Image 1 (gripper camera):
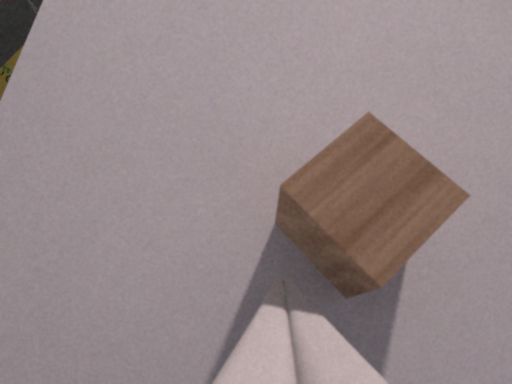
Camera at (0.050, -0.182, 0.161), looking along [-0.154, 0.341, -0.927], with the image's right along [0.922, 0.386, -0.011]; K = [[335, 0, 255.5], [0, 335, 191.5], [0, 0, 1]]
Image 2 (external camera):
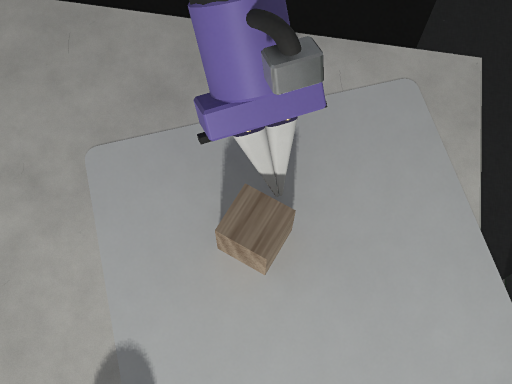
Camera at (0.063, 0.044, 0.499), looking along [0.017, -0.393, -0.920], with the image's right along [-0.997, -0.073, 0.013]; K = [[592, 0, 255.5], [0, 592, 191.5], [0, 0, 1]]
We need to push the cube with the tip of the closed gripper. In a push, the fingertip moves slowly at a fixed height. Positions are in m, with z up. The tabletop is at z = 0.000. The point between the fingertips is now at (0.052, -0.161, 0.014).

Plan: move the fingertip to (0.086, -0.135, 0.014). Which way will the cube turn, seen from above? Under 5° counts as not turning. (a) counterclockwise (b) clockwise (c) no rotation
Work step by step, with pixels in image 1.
The push goes from (283, 280) to (378, 255).
In image 1, it goes mostly right.
The center of mass is at (356, 211). Projected to the push's height, it's at (350, 218).
The push's line passes below the center of mass.
Pushing right, below the center of mass, turns it counterclockwise.
Answer: a

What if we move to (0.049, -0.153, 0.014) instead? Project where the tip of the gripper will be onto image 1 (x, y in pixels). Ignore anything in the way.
(284, 259)
